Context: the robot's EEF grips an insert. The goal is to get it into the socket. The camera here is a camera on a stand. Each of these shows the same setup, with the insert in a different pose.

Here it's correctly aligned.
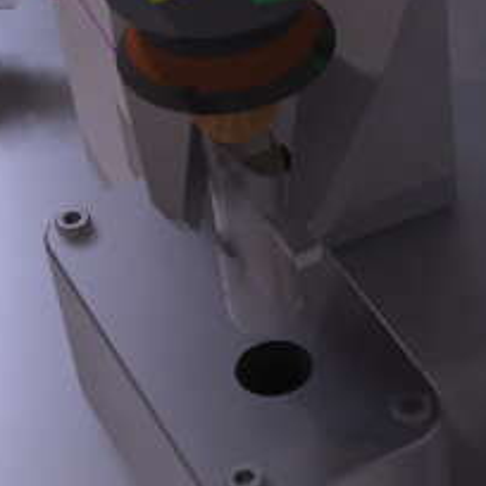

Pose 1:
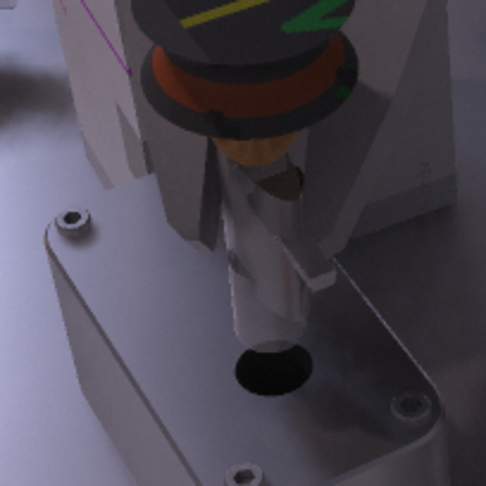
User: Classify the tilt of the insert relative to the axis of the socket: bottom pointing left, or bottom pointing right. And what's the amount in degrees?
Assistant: left, 3°
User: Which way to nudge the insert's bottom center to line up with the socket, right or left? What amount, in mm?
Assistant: left, 0.3 mm
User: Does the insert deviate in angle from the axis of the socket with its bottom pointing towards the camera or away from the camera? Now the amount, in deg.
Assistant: away, 1°
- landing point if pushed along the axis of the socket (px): [275, 360]
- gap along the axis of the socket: 6.2 mm

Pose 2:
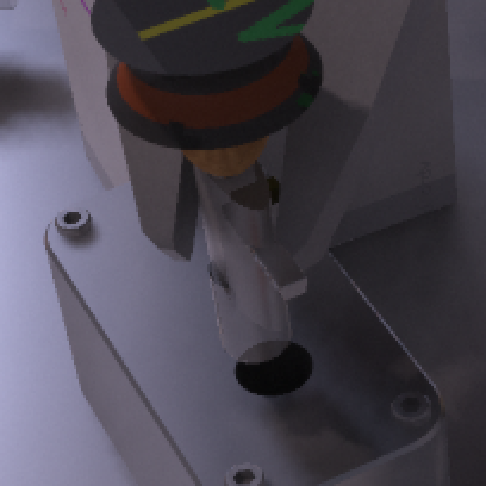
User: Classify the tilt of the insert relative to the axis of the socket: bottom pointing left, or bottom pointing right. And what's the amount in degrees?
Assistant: 0°
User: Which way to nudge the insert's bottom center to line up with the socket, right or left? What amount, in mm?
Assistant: right, 1.8 mm
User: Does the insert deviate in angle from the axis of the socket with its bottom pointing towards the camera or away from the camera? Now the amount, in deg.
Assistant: 0°
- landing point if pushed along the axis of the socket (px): [261, 367]
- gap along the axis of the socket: 5.5 mm

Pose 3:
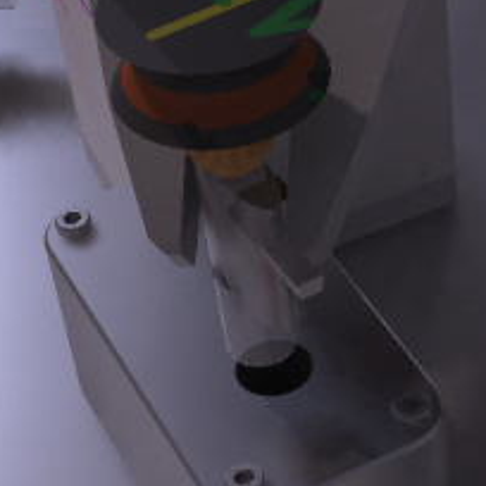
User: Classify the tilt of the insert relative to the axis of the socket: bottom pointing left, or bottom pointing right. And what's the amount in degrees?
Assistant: 0°
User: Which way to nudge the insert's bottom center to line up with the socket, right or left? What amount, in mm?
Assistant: right, 1.1 mm
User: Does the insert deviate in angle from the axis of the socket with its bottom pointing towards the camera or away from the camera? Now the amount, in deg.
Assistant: 0°
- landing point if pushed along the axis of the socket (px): [268, 382]
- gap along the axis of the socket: 7.9 mm

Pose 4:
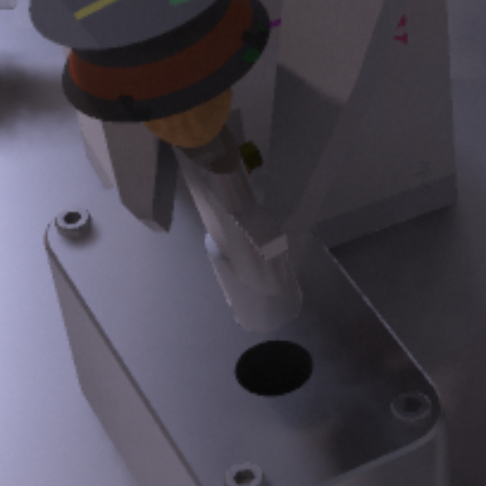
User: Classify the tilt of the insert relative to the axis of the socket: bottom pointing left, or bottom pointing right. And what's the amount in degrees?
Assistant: right, 10°
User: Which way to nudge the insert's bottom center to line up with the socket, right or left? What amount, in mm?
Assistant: left, 0.6 mm
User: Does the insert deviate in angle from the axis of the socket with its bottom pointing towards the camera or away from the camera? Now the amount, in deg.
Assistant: towards, 2°
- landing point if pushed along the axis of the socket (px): [276, 356]
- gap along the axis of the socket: 9.3 mm

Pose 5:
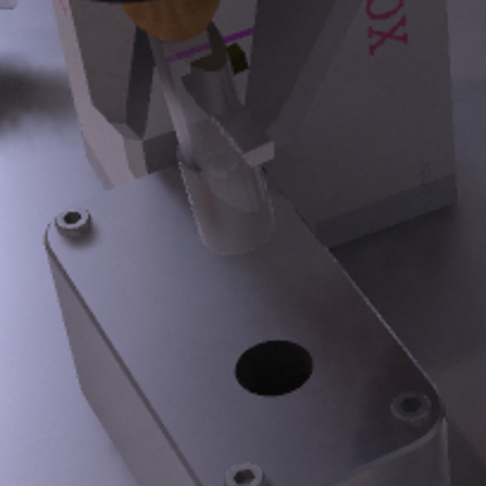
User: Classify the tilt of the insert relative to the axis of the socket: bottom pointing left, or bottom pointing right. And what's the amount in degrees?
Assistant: right, 5°
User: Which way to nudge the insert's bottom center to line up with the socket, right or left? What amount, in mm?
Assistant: right, 1.9 mm
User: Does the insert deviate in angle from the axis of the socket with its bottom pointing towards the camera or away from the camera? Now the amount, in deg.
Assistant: towards, 2°
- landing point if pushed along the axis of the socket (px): [264, 394]
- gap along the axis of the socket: 30.2 mm
